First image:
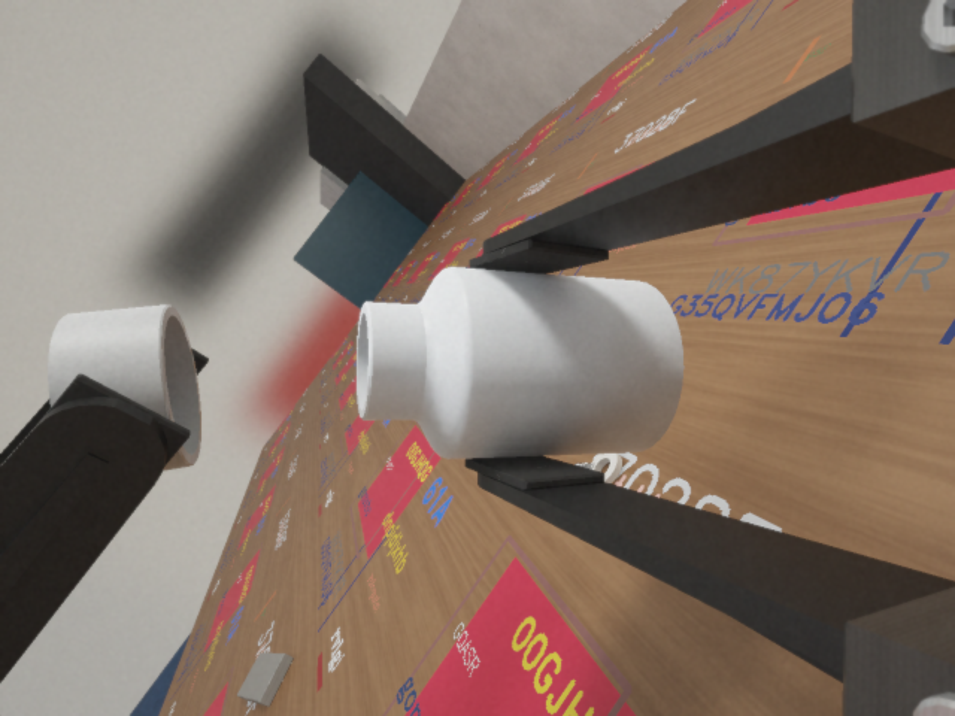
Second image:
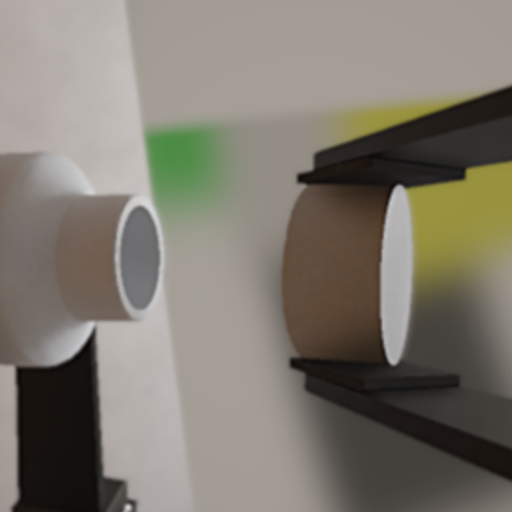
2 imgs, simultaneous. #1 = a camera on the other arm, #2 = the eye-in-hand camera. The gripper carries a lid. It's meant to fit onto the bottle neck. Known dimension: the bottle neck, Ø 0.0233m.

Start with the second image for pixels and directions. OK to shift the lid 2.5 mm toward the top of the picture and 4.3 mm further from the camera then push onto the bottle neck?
No. Swing the lid's rear end 2 degrees toward the top of the picture and 9 degrees further from the camera, pivoting on its leading end. Then make that move, and push it straight on.
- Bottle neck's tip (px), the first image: x=362, y=361
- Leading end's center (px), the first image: x=183, y=385
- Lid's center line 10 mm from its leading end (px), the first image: x=120, y=393
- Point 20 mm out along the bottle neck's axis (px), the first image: x=253, y=358
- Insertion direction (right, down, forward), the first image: [0.95, 0.02, 0.31]
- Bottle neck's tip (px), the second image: x=141, y=257
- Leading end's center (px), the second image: x=309, y=270
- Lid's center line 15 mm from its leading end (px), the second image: x=398, y=274
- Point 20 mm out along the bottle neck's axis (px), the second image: x=249, y=256
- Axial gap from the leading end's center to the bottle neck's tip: 31.4 mm
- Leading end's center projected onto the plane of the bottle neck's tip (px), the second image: x=132, y=271
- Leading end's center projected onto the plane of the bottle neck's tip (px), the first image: x=362, y=386

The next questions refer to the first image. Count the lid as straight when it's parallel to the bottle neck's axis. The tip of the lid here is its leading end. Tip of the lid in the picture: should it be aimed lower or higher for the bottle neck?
lower

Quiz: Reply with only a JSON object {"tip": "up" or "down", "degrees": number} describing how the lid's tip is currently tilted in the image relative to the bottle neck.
{"tip": "up", "degrees": 9}
